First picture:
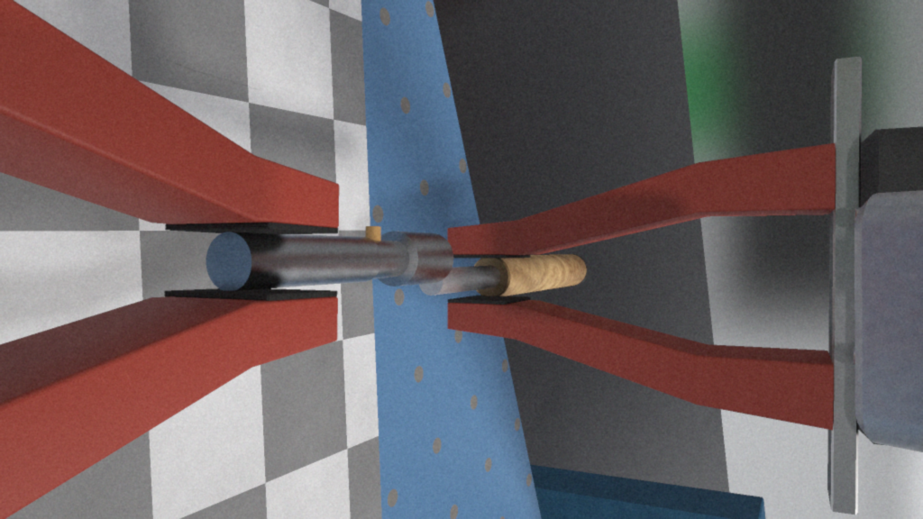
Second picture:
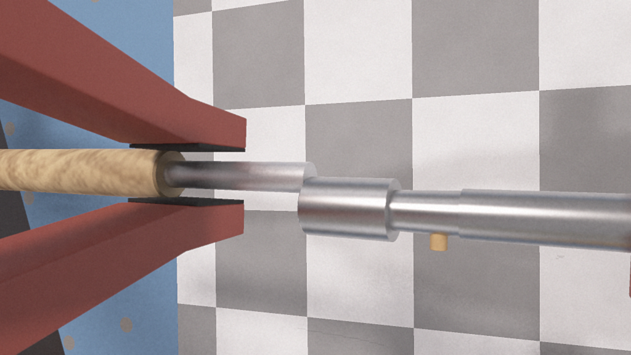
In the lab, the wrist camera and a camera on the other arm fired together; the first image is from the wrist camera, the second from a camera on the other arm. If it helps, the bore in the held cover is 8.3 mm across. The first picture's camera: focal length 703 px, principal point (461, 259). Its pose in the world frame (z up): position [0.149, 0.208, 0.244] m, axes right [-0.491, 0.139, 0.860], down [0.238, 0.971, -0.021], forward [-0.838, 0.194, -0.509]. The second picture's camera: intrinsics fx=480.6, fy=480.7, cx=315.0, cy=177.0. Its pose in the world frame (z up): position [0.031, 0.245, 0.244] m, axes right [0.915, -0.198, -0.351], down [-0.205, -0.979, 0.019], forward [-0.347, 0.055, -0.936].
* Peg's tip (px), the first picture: (430, 281)
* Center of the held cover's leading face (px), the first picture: (431, 258)
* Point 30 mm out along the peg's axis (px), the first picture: (373, 286)
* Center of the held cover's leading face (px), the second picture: (310, 205)
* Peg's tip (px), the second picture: (310, 177)
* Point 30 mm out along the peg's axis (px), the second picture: (435, 181)
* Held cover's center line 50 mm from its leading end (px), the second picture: (541, 218)
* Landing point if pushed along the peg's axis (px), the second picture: (308, 205)
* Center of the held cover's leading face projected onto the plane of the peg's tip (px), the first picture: (432, 258)
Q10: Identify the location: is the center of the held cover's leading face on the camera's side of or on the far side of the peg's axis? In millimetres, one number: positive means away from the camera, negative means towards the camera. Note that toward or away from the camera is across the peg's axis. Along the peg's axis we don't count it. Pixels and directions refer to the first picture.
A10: -1
